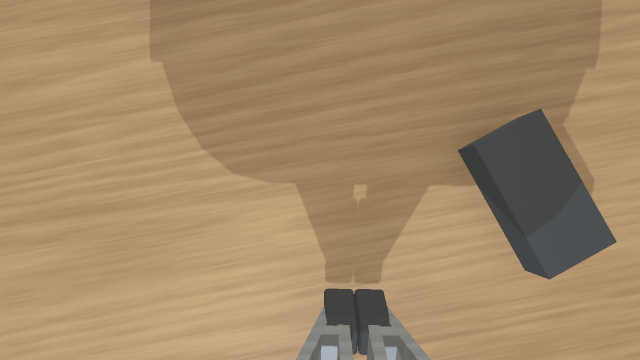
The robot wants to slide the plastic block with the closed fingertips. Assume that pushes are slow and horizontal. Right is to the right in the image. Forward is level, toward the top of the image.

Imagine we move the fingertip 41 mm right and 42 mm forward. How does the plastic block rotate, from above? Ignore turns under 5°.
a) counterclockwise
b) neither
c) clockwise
c

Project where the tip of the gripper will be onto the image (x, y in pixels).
[498, 146]
